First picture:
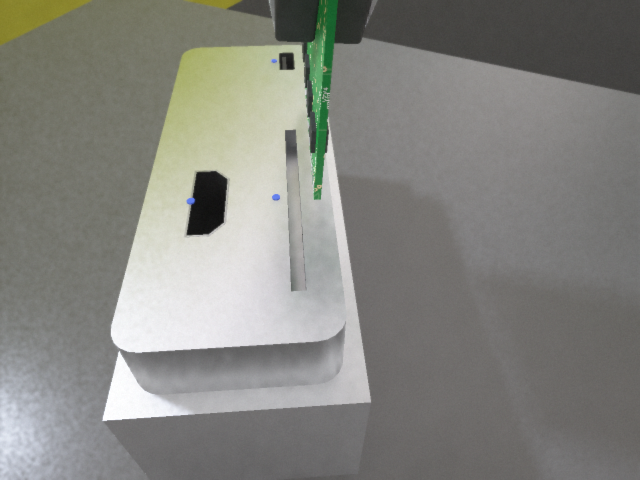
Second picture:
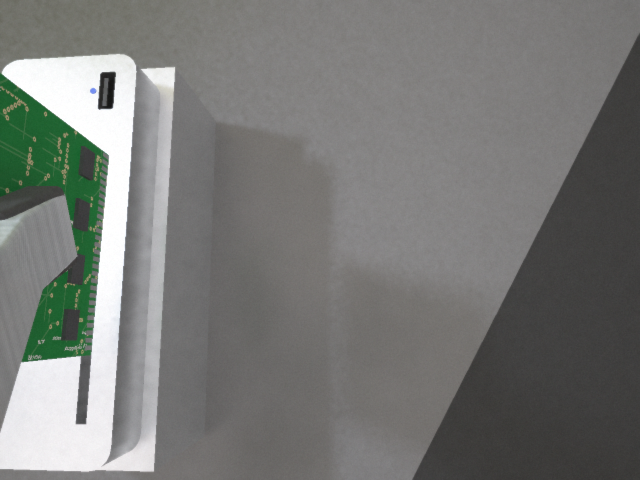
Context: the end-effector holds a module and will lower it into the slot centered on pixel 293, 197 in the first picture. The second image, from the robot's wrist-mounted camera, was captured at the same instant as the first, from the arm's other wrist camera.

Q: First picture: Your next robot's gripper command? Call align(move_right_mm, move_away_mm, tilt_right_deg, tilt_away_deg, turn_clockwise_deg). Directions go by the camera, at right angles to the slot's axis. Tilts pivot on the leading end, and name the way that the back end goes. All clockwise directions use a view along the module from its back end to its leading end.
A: align(-4.9, -18.9, -3, -1, -1)
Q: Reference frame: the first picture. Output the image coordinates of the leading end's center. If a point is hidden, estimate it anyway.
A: (310, 129)
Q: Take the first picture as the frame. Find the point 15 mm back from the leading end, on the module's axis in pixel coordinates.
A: (313, 76)
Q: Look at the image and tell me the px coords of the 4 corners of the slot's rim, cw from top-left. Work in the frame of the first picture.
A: (284, 130), (295, 129), (306, 290), (291, 291)
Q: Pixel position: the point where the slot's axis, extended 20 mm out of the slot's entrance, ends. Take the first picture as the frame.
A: (290, 129)
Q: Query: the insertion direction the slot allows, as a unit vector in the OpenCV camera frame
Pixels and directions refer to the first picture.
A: [0.00, 0.68, 0.73]
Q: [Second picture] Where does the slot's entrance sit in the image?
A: (89, 318)
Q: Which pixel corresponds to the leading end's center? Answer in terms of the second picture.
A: (98, 251)
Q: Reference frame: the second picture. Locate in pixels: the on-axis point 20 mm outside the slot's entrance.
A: (43, 318)
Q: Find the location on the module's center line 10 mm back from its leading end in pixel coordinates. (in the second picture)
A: (79, 245)
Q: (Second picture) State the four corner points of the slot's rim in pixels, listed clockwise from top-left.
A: (91, 220), (101, 220), (86, 424), (75, 424)
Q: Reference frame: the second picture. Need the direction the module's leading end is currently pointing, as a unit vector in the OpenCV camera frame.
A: [0.04, 0.18, 0.98]
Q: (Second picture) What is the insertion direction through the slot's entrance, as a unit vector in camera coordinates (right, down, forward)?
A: [0.10, 0.17, 0.98]
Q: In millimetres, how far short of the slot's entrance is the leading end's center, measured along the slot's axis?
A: 7 mm
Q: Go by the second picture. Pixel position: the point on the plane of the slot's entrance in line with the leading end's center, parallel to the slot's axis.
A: (111, 254)
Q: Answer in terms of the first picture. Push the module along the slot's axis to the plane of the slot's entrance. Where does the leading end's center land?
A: (311, 151)
